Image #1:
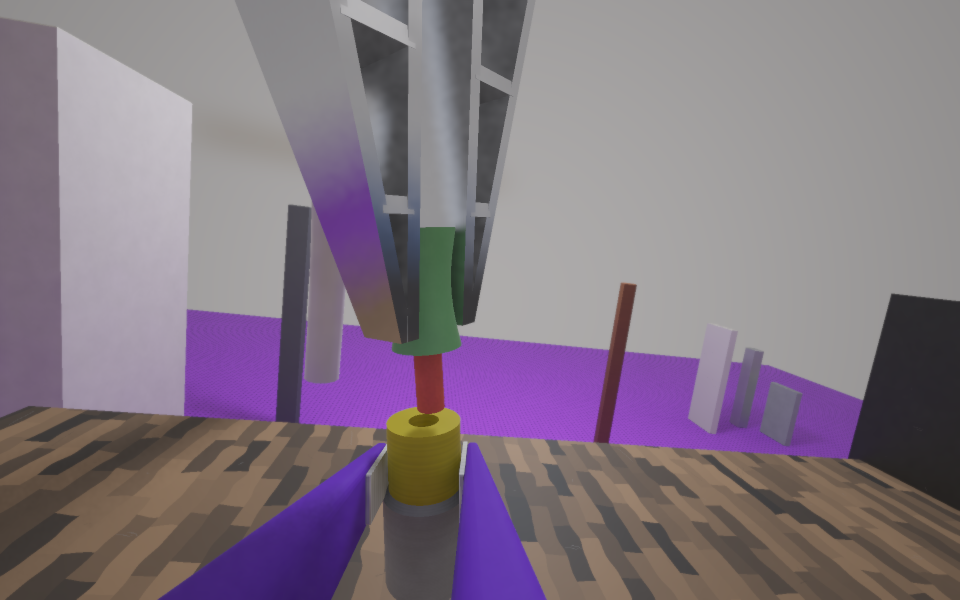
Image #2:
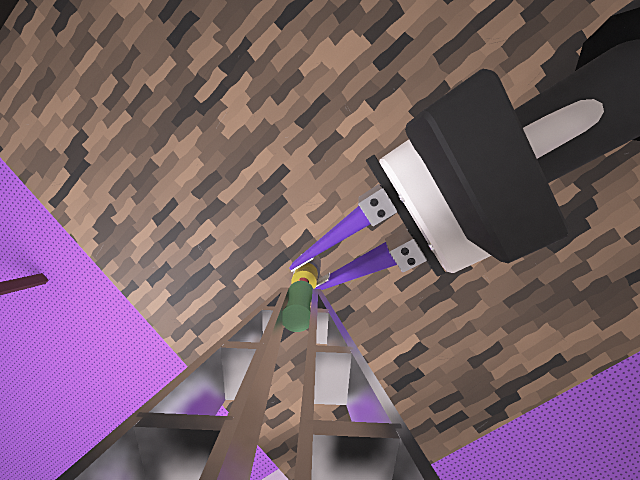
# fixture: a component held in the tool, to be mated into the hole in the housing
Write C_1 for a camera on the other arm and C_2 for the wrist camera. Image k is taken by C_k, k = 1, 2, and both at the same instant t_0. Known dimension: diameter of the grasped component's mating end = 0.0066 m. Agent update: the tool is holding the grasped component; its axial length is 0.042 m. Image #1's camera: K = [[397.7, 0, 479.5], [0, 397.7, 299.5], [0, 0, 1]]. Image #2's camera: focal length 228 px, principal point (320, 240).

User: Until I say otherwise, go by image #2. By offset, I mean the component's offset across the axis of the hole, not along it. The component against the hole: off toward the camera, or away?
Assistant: toward the camera
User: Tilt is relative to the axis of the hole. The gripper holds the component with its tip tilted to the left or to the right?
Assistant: The tip is tilted to the left.
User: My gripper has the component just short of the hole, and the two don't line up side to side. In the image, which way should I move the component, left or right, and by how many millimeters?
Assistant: Right, 0.7 mm
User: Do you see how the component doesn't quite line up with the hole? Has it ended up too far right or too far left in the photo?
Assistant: It's ended up too far left.
